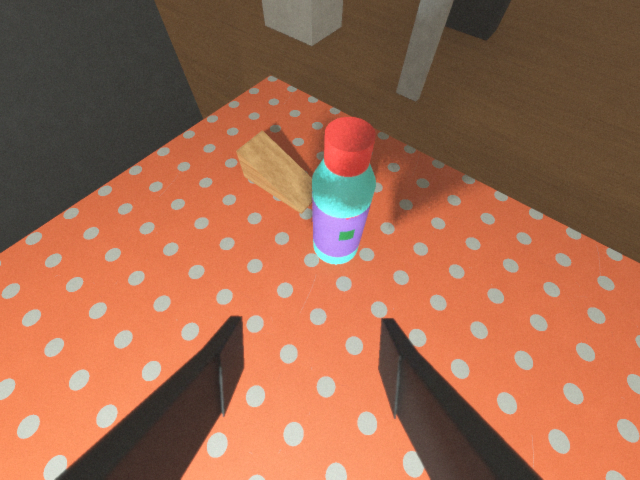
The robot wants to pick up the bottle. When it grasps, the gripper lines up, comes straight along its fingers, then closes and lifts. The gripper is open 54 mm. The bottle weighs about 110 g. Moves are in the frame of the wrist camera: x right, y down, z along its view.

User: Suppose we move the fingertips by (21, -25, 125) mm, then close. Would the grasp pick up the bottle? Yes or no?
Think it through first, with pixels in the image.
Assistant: Open fingertips: (309, 258) and (372, 259)
Their height above the table: 20 mm
Way in: clear.
The fingers overlap it by 8 mm from their tips.
They meet a corner or a slope.
That's too steep for friction to hold.
Answer: No

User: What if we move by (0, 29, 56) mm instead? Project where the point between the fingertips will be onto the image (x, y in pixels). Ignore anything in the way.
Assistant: (314, 356)

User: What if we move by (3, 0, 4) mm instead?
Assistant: (319, 339)

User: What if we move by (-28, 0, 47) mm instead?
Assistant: (264, 312)

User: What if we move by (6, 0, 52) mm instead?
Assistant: (324, 309)
